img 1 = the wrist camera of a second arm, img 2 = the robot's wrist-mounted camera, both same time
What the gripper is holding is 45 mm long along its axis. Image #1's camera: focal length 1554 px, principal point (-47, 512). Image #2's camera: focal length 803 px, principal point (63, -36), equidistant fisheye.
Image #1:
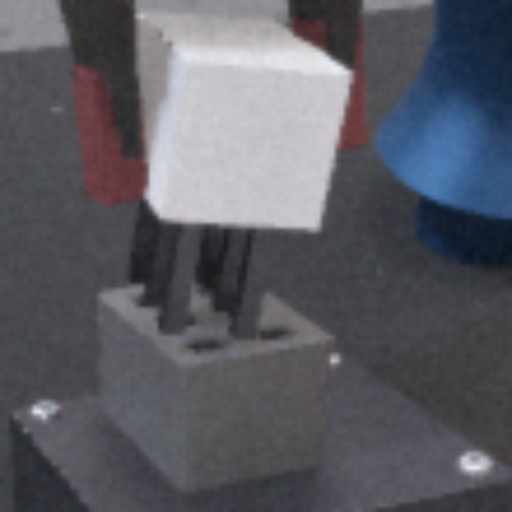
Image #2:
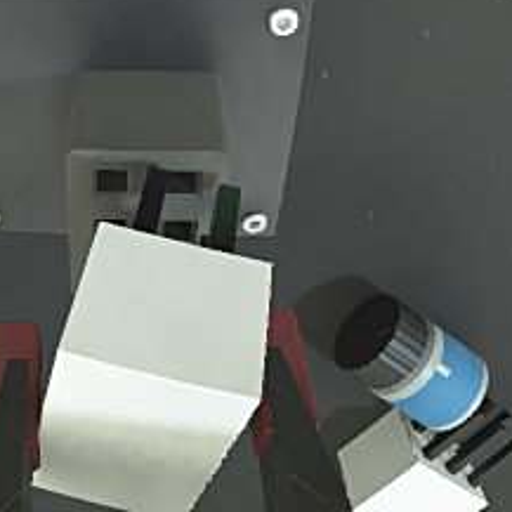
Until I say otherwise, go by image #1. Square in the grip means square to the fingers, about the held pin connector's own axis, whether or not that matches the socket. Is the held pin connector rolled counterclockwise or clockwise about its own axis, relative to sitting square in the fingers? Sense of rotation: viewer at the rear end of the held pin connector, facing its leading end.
clockwise

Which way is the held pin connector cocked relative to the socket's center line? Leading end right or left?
left

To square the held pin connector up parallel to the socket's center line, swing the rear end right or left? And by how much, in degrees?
left, 10°

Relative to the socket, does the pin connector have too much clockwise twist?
Yes.

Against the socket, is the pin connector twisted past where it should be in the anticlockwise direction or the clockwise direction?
clockwise

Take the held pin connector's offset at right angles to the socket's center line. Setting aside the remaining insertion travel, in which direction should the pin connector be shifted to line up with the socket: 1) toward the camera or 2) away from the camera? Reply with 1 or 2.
2

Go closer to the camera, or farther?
Farther.

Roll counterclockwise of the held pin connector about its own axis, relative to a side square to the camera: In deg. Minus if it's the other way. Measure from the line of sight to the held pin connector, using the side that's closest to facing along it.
17

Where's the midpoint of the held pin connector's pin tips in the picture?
(188, 306)

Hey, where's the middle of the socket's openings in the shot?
(209, 314)

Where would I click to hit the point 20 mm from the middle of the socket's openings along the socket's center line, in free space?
(210, 202)

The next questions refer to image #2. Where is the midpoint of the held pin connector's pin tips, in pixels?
(176, 235)

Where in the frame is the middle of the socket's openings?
(145, 232)

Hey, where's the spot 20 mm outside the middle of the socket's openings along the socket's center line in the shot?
(143, 321)

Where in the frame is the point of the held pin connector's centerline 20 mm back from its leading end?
(157, 320)

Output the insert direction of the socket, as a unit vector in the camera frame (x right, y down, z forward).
[0.09, -0.47, 0.88]

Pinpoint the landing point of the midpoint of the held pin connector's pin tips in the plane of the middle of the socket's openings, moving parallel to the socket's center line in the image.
(175, 221)

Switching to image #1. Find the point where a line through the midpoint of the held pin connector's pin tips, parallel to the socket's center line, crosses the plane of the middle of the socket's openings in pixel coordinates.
(188, 325)
